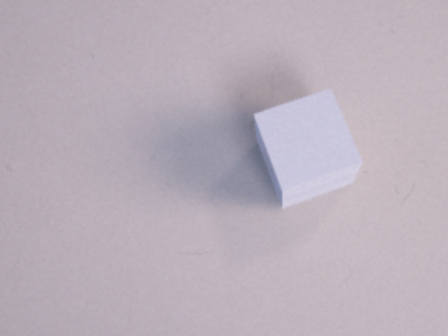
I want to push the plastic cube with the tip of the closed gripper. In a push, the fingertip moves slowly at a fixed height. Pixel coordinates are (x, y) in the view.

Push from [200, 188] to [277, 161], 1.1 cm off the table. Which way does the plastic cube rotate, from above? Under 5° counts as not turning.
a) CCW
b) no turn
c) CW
b
